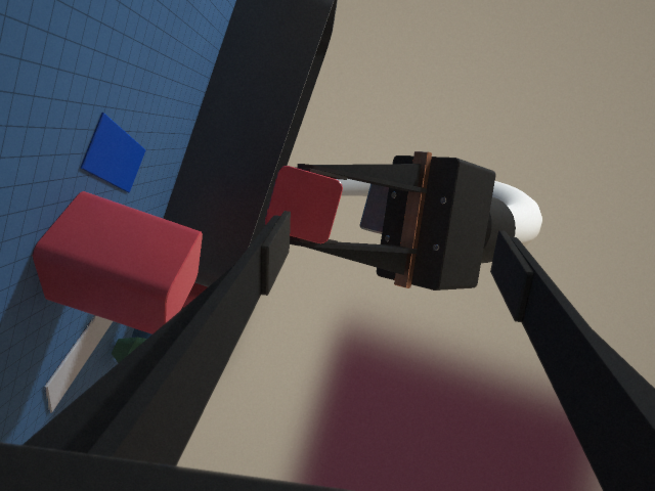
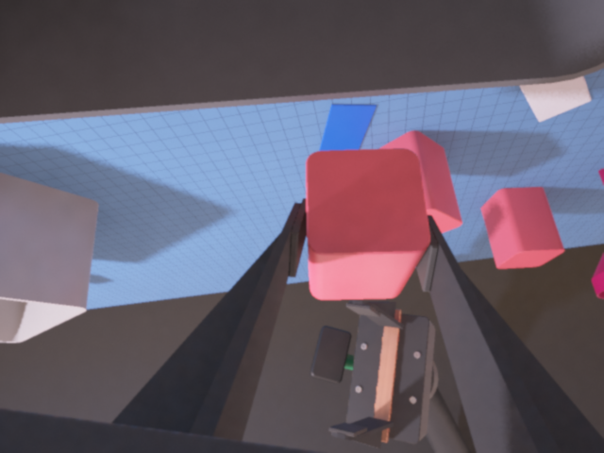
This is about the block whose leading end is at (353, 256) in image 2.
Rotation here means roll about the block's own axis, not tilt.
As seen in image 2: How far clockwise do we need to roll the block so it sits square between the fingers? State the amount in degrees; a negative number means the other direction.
8
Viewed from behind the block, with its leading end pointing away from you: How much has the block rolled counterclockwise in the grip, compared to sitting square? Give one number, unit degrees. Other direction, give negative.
8
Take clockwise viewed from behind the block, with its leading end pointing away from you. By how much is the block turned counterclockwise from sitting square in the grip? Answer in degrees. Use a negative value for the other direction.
8
